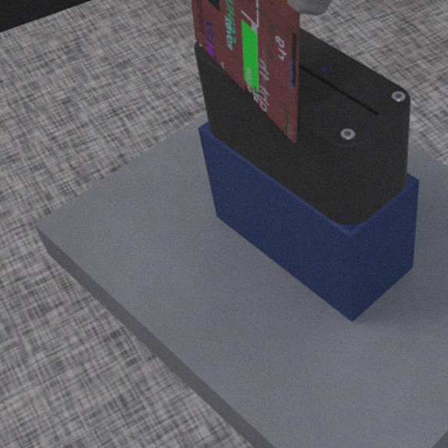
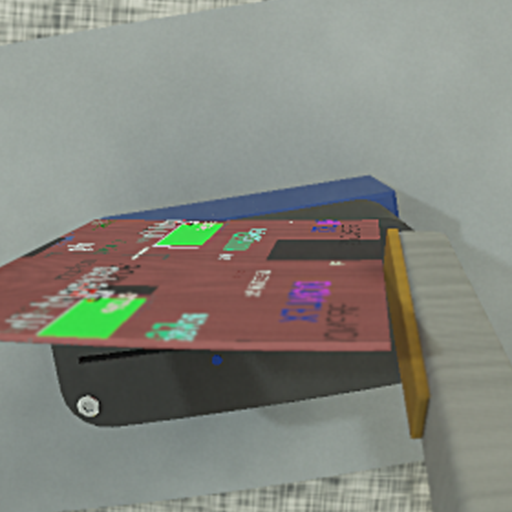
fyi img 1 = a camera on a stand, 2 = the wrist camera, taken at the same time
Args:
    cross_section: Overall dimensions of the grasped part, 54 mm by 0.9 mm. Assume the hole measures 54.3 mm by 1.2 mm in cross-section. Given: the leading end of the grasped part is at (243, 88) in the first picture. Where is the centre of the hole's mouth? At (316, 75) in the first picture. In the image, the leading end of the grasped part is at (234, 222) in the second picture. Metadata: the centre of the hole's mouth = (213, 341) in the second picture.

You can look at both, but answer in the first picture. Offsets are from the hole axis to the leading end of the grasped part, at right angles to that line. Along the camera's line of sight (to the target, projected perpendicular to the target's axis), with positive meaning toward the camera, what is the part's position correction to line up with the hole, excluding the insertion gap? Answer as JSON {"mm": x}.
{"mm": -8.8}
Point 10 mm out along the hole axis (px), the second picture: (211, 354)
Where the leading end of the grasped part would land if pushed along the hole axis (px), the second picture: (234, 219)
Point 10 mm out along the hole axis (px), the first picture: (314, 50)
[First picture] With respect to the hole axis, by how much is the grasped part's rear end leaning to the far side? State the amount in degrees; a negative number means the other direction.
-5
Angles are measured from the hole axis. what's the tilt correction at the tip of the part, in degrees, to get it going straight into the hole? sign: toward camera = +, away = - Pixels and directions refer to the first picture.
+5°
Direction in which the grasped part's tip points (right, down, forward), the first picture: [-0.08, 0.58, 0.81]
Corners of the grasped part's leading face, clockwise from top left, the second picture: (102, 219), (370, 219), (370, 224), (102, 223)
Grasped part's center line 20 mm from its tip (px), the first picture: (241, 38)
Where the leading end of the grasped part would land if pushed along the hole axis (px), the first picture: (245, 100)
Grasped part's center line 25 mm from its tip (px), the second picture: (213, 244)
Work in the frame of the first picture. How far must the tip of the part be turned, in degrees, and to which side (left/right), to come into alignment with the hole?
4 degrees, right
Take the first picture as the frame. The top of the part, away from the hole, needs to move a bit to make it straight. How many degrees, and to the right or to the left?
4° to the left
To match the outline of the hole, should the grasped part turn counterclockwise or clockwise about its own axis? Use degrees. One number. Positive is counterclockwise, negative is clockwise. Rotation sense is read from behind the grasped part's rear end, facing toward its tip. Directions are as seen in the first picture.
+8
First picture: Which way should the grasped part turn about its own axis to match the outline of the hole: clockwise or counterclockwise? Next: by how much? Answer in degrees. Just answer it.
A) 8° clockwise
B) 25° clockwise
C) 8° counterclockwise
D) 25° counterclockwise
C
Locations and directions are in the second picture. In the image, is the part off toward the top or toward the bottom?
Top
